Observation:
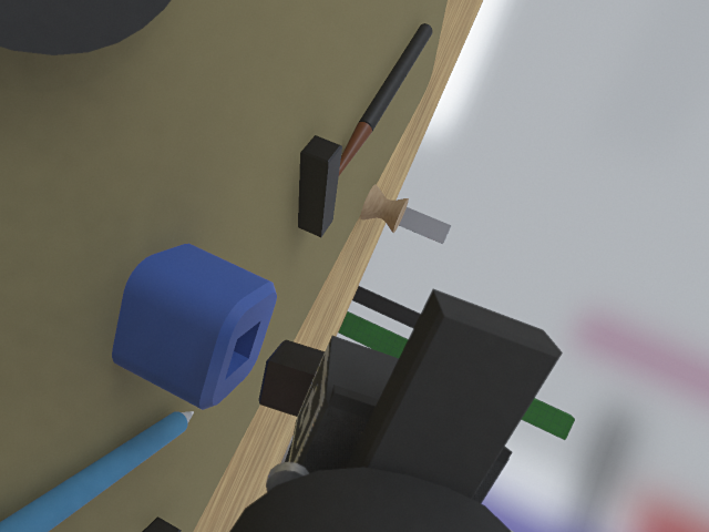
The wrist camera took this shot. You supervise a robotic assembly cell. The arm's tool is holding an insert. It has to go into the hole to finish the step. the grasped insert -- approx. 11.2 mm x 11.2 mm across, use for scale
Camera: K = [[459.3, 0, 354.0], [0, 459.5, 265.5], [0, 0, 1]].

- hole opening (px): (243, 349)
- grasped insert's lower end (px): (270, 370)
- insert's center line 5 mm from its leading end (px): (291, 376)
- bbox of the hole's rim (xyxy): [224, 320, 260, 380]
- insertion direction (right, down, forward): [-0.90, -0.40, 0.16]
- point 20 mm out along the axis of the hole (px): (318, 387)
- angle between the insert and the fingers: 78°
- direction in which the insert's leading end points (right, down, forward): [-0.96, -0.27, 0.12]
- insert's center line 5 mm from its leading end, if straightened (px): (289, 379)
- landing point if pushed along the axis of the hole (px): (237, 353)
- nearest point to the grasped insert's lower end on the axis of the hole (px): (275, 365)
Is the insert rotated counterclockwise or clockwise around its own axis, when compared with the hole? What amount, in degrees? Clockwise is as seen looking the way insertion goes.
clockwise, 2°
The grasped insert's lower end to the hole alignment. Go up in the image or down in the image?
up
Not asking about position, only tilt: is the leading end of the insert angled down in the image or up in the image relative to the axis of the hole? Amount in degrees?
down, 8°
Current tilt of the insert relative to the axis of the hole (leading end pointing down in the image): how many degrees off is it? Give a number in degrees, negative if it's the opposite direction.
+8
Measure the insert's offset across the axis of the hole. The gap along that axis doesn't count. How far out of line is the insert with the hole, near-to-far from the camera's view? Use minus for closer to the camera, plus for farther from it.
-2.3 mm
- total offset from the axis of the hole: 2.7 mm
